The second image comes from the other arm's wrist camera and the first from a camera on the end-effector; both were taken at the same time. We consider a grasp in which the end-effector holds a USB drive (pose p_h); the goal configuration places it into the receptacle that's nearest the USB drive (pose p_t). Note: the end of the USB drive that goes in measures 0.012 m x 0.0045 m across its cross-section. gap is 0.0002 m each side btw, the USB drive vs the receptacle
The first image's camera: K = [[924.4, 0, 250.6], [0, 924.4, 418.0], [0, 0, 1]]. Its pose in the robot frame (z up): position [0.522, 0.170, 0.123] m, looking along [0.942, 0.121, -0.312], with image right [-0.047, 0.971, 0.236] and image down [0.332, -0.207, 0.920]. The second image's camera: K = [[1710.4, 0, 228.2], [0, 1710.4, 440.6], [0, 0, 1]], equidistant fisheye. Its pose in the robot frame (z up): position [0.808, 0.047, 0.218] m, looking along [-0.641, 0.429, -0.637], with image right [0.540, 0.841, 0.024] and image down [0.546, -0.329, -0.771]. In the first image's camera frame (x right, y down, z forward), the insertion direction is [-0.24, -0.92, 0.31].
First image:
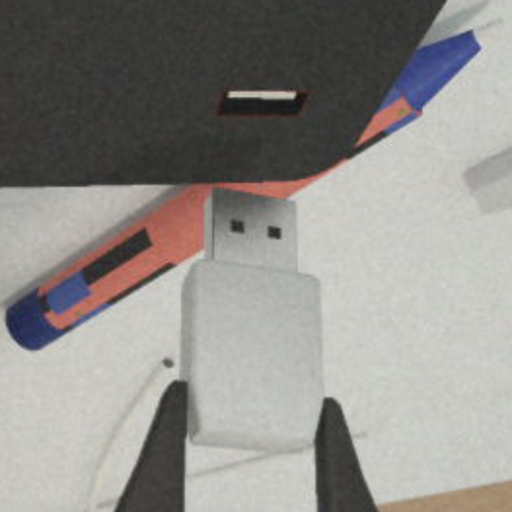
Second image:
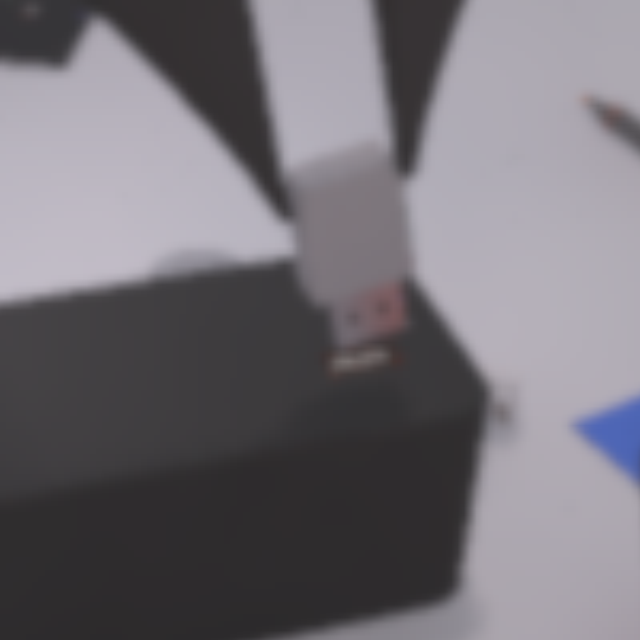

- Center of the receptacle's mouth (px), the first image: (262, 103)
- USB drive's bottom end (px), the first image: (250, 201)
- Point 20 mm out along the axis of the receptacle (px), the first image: (299, 229)
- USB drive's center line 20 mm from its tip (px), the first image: (251, 334)
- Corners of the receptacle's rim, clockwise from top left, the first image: (224, 90), (309, 92), (297, 115), (214, 115)
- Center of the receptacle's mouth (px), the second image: (361, 358)
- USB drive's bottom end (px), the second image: (367, 330)
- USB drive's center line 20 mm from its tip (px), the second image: (352, 238)
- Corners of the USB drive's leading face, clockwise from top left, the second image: (328, 333), (395, 309), (406, 326), (337, 350)
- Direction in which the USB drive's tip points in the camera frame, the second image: [0.17, 0.67, 0.72]
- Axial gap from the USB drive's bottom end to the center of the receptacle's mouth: 11.1 mm
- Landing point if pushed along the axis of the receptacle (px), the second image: (362, 384)
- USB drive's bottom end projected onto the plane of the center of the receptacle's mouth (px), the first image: (232, 134)

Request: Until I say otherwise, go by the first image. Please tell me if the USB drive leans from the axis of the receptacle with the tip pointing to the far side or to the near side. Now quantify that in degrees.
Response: 3° to the far side

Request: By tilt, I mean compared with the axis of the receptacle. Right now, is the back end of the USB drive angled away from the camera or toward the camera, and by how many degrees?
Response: Toward the camera, 3 degrees

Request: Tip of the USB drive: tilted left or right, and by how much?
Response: Right by 13°

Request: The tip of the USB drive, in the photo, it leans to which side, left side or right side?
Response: right

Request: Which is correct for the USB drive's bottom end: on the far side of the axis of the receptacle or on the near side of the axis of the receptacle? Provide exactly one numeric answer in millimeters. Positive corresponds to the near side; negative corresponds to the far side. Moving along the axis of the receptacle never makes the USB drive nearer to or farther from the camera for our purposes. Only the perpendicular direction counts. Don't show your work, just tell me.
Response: -4.7
